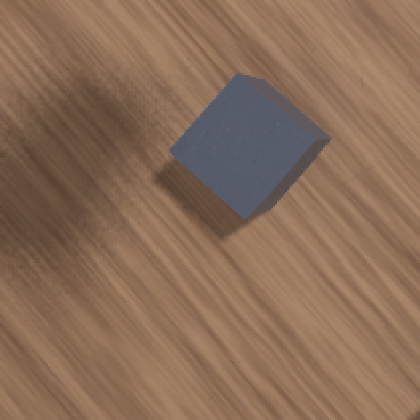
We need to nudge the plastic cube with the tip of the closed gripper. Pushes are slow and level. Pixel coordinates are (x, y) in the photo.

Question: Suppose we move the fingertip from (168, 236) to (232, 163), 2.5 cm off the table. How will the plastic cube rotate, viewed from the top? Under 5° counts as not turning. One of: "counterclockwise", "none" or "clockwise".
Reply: none
